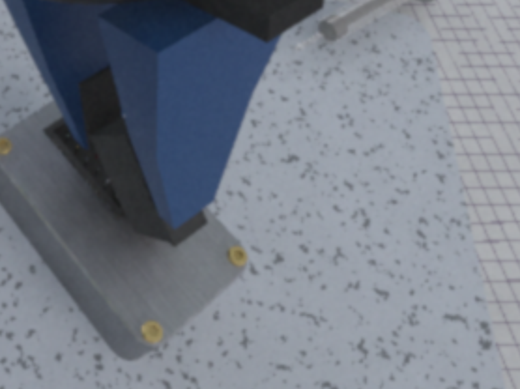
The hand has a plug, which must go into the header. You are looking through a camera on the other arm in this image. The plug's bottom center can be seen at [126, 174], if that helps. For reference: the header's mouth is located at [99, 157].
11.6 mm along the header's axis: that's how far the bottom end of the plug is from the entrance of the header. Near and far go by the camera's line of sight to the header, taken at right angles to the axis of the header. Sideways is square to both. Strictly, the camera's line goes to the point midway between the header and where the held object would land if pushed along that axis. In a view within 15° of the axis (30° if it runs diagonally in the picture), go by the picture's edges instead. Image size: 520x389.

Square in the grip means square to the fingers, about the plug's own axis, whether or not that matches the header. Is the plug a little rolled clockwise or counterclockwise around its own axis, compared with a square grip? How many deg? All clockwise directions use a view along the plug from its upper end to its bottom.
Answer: 3° counterclockwise

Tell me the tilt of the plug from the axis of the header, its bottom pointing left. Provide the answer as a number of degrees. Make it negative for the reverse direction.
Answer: 30

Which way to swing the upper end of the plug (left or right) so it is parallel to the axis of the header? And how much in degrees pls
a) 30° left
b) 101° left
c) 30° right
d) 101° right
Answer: a

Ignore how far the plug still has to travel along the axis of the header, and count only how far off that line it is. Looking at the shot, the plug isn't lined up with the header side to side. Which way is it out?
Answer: Right

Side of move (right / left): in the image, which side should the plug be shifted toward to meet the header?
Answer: Left

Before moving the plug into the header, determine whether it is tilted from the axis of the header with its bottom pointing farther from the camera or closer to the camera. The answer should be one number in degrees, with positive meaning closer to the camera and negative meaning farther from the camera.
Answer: -16

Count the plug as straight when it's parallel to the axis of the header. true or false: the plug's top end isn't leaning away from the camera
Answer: true

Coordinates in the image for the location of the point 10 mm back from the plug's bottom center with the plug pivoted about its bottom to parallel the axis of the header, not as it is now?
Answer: [132, 162]

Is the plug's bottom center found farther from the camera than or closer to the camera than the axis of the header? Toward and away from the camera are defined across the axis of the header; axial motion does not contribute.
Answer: closer

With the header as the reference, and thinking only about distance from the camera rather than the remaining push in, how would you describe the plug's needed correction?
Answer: Further from the camera

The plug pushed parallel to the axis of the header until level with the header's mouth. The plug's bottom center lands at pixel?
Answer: [119, 186]

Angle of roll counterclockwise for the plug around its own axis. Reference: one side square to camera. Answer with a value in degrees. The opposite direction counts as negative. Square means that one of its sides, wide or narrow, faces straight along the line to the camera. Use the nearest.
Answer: 36

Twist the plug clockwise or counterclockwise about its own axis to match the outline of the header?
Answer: counterclockwise
